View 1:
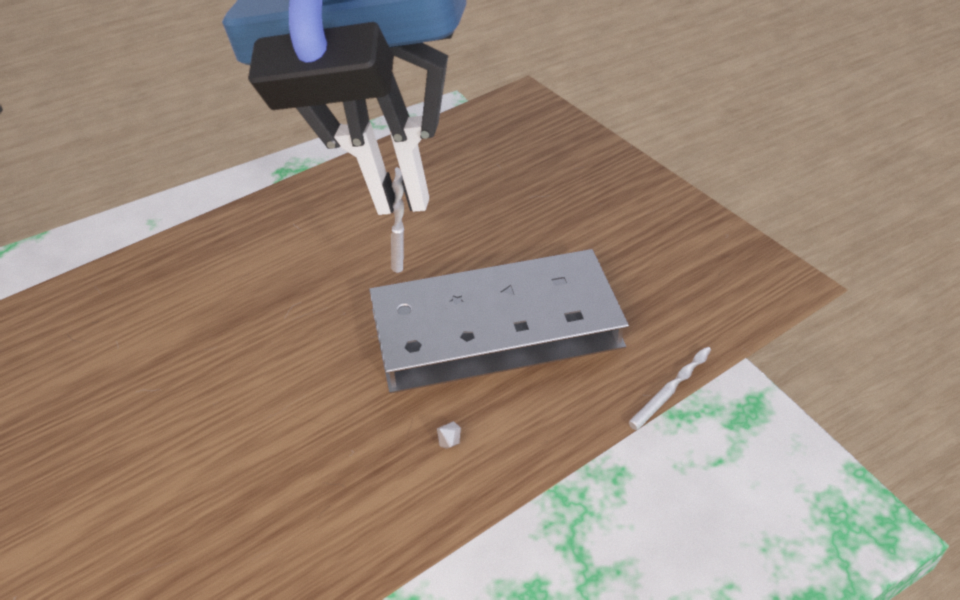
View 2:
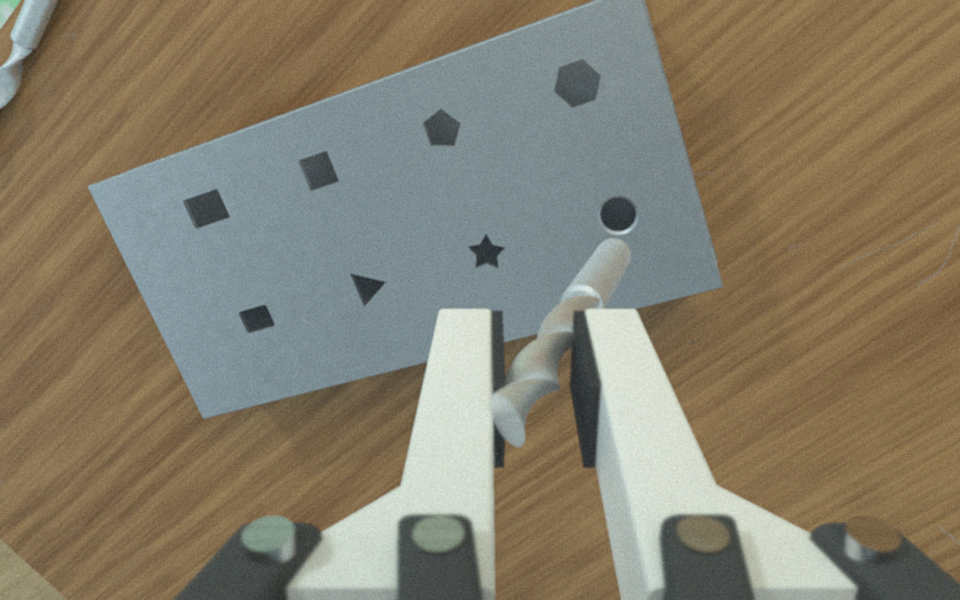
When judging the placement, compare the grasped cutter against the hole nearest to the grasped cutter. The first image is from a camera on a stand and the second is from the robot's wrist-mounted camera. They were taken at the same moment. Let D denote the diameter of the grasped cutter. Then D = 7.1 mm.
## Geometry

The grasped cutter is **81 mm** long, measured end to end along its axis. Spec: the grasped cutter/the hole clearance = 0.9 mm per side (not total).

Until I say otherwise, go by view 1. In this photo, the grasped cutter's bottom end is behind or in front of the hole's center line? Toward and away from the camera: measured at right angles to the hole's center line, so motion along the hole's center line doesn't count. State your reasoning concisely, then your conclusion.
View 1: leading end at [397, 268], hole at [404, 309]
View 2: leading end at [614, 254], hole at [618, 215]
Let g be the gap along the axis, d the offset away from view 1's camera, and s the offset to the right in view 1
s ≈ -1.1 mm
In view 1 it looks 25.6 mm out along the axis: 0.7 g + 0.71 d = 25.6
In view 2 it looks 8.0 mm out along the axis: 0.27 g + 0.91 d + 0.32 s = 8.0
Solving: g = 39.0 mm, d = -2.4 mm
Answer: In front
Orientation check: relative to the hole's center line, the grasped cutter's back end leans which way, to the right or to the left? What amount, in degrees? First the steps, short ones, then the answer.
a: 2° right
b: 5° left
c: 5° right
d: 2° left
Leading end at [397, 268]
50 mm back along its center line: [398, 211]
If it were straight, that would be at [389, 206]
The difference has a component of 7.9 px to the right
At about 1.72 px/mm, that's 7.9 / 1.72 = 4.6 mm
Its back end leans asin(4.6 / 50) = 5° that way, so its leading end points to the left
Answer: c
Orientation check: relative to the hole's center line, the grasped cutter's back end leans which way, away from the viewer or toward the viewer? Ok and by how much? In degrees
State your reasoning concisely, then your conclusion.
If it were straight, the grasped cutter would be seen about 47° from end-on
It's seen about 42° from end-on
Its back end leans 47 - 42 = 5° toward the viewer, so its leading end points away from the viewer
Answer: Toward, 5°
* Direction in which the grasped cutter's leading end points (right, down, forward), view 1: [-0.08, 0.64, 0.77]
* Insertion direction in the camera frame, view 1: [0.03, 0.70, 0.71]
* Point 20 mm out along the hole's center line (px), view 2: [614, 239]
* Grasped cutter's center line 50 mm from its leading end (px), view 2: [563, 333]
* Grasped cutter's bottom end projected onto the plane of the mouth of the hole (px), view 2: [620, 205]
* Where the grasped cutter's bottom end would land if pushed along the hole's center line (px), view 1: [402, 312]
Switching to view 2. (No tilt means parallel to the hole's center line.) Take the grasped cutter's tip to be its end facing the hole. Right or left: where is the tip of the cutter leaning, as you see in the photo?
right
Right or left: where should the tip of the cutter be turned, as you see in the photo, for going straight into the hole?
left
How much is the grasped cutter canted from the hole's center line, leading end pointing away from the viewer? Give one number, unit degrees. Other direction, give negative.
4
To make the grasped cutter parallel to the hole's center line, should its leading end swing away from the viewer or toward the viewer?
Toward
